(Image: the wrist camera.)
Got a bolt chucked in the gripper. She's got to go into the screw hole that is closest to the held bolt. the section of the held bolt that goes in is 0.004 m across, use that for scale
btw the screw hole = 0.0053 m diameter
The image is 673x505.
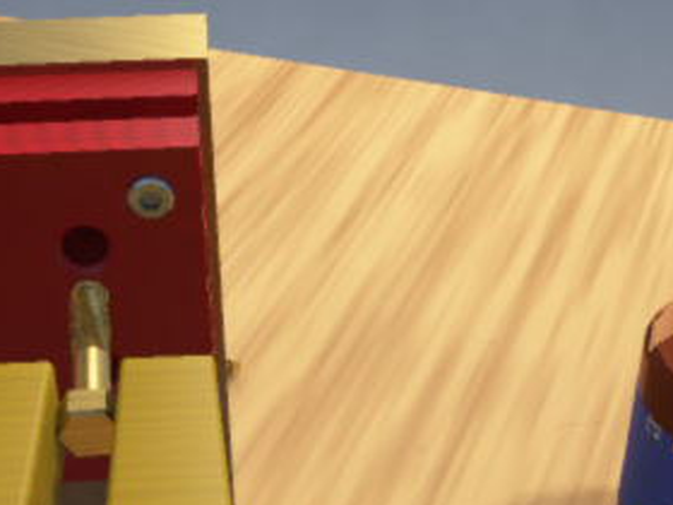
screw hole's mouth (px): (84, 250)
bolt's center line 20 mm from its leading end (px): (90, 428)
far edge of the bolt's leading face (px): (87, 308)
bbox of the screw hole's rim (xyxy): [60, 229, 108, 270]
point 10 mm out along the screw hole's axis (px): (79, 300)
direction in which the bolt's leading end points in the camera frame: [-0.13, -0.71, 0.70]
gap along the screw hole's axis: 8.6 mm
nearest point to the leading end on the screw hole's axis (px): (80, 292)
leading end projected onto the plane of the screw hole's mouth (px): (93, 251)
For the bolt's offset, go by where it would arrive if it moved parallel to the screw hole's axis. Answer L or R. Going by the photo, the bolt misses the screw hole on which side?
R
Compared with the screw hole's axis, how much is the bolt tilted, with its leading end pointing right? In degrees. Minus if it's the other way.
-4
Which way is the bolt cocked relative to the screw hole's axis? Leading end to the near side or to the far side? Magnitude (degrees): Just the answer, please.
near side, 6°
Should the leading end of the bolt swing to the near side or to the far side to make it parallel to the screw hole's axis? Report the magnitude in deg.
far side, 6°
